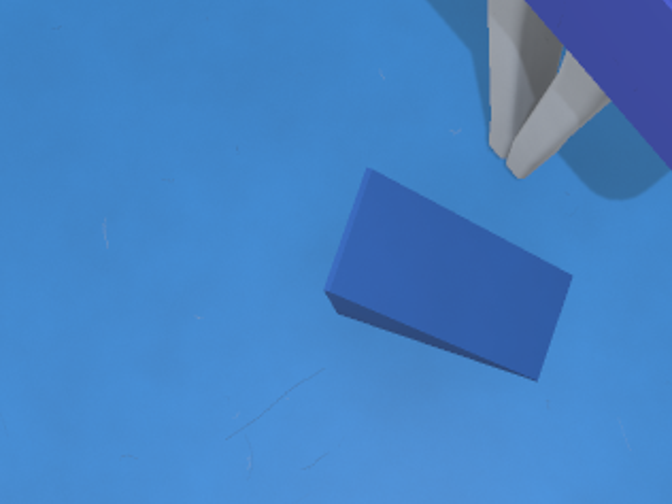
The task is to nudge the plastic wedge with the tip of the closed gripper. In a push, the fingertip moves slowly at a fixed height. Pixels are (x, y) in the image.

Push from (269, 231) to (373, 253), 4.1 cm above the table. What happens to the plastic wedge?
It slides along with almost no turn.
